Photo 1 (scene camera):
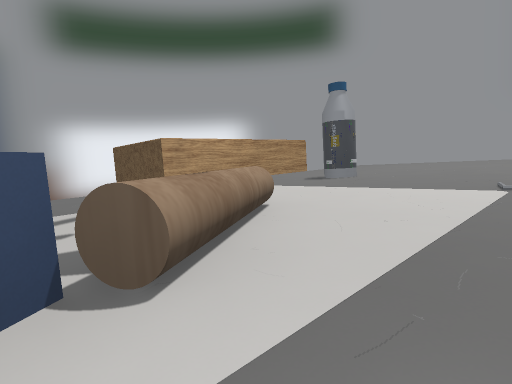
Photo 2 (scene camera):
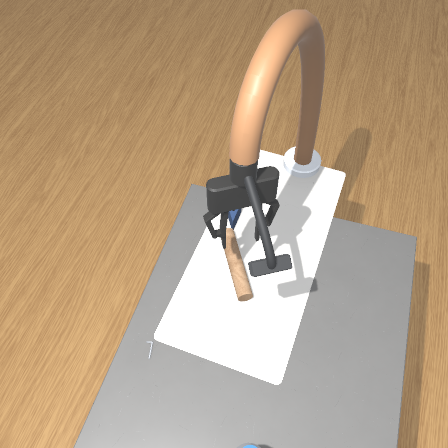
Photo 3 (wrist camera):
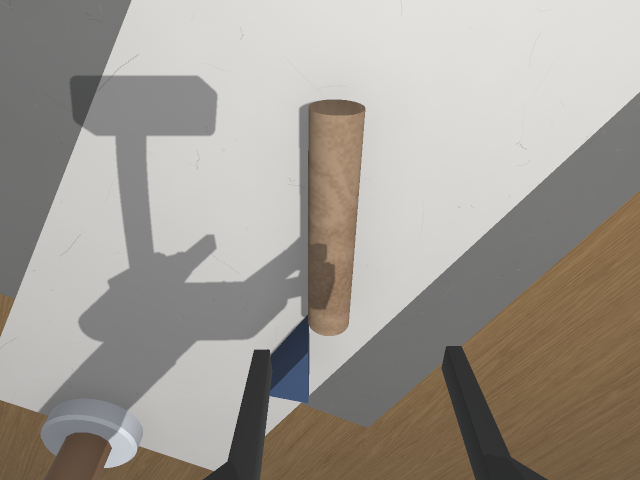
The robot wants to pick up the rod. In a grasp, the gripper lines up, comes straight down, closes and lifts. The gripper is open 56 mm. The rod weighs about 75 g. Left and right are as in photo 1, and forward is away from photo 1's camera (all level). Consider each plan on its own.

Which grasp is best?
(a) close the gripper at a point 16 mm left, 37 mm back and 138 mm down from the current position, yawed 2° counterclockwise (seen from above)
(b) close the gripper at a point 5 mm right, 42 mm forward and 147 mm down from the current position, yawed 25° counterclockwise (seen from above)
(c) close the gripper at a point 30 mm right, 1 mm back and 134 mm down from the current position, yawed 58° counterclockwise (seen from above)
(a)
